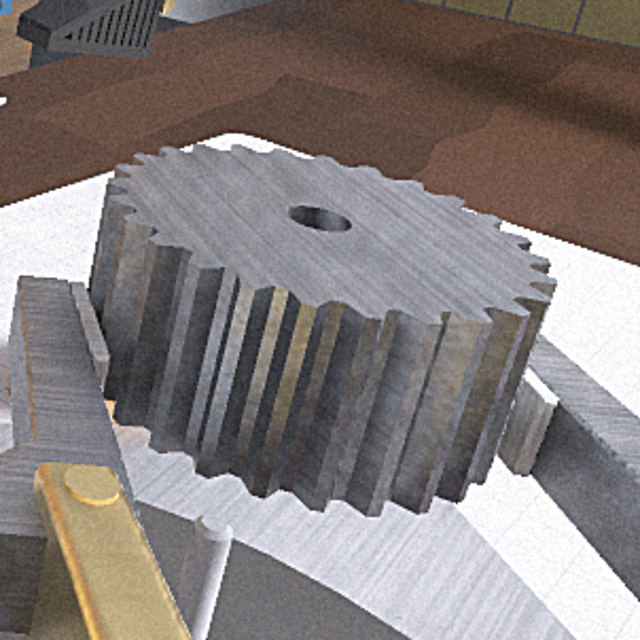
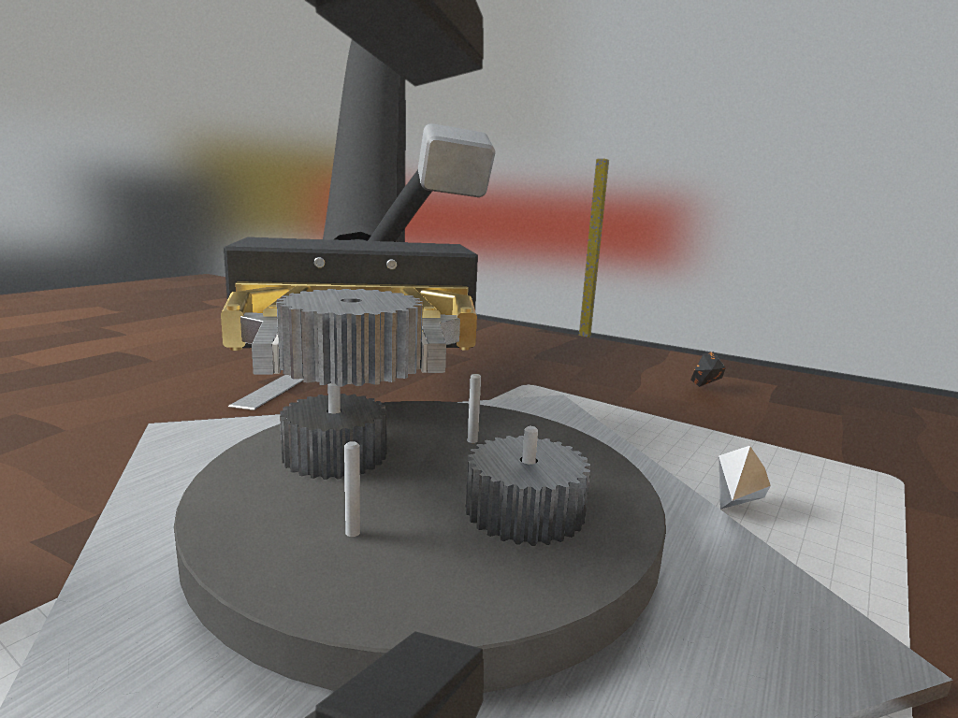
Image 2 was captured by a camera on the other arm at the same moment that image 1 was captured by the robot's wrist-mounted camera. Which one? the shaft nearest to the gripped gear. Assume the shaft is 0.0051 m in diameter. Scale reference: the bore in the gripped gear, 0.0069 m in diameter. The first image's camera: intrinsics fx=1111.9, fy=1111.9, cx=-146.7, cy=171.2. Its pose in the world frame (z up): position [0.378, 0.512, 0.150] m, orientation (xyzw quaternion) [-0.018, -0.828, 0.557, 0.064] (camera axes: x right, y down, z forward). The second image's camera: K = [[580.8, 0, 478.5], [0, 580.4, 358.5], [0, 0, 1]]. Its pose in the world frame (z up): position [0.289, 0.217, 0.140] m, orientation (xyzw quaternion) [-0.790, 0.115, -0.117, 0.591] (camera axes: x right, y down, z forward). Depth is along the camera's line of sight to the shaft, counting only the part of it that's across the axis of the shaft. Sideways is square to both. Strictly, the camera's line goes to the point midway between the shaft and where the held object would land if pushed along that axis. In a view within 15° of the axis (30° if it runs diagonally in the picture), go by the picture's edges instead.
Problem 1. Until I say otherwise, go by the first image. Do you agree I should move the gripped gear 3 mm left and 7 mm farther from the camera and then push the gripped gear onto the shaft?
Yes. It's already straight, so go ahead.
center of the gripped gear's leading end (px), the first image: [274, 386]
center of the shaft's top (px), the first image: [214, 523]
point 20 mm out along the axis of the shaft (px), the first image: [247, 394]
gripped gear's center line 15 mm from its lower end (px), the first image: [304, 272]
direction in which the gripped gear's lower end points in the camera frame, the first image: [-0.09, 0.92, 0.37]
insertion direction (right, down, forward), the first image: [-0.09, 0.92, 0.37]
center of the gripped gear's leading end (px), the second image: [352, 364]
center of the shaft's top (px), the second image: [351, 443]
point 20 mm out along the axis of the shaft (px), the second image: [351, 387]
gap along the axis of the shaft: 26 mm
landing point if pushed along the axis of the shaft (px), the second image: [352, 435]
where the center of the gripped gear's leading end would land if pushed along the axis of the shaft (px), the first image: [228, 560]
